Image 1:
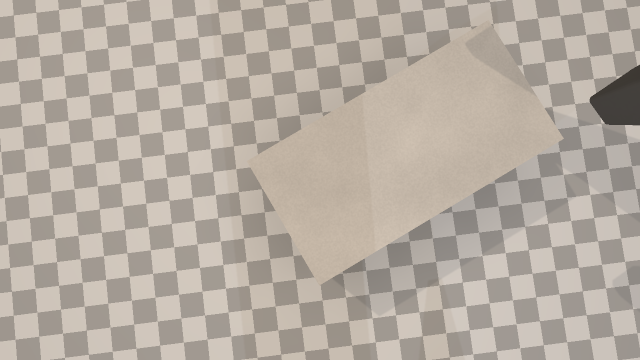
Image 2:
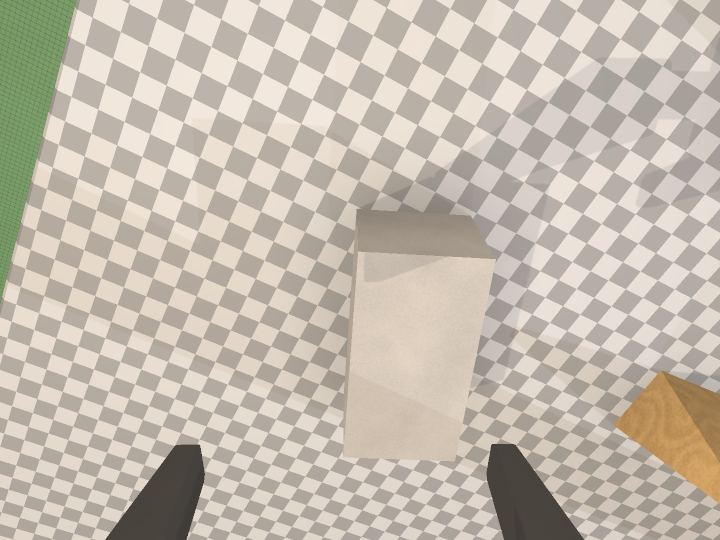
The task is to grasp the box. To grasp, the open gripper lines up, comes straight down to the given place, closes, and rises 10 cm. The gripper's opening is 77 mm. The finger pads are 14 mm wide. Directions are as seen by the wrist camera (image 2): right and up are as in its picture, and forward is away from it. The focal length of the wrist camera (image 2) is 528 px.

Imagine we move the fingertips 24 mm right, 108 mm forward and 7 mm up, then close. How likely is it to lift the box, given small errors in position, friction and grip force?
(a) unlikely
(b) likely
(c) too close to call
b
